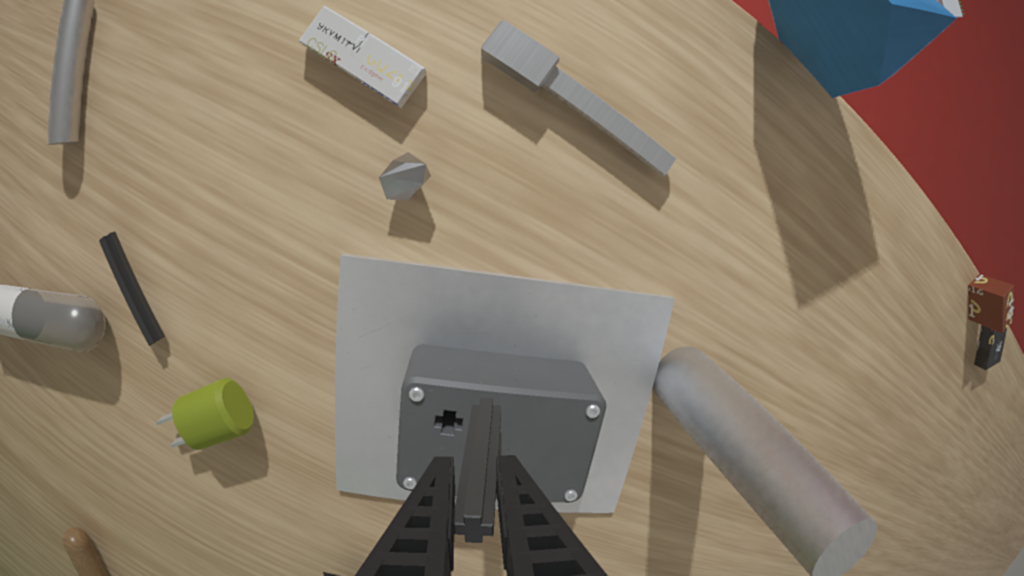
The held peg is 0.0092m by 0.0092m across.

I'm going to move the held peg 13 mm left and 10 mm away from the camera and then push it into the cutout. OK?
Not yet. Swing the held peg's rear end 5° right and 3° towards the camera, pivoting on its tip. Turn it 8° clockwise, as seen from its rear end. Then make that move, and guide it straight in.

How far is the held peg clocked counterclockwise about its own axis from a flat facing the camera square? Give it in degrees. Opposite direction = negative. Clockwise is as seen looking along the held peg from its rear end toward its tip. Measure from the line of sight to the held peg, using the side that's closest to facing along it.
6

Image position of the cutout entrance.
(448, 422)

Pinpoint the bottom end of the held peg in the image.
(486, 409)

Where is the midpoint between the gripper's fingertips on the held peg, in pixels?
(475, 472)

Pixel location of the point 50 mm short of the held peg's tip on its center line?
(474, 519)

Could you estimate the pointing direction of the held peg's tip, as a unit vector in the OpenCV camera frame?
[0.02, -0.28, 0.96]

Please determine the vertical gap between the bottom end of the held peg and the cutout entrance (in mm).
8 mm

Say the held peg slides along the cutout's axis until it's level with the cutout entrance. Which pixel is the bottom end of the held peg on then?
(485, 398)

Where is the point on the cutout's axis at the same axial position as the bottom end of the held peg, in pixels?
(447, 434)

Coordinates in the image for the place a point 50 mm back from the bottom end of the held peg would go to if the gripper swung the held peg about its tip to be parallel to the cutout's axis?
(495, 512)
